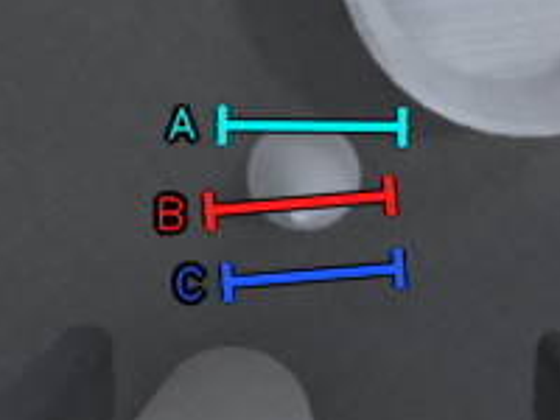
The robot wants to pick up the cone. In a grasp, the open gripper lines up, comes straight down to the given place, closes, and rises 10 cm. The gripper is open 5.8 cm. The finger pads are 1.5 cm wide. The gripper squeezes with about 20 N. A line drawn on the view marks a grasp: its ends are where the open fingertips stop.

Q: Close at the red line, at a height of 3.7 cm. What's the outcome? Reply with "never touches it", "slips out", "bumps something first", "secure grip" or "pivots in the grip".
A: secure grip
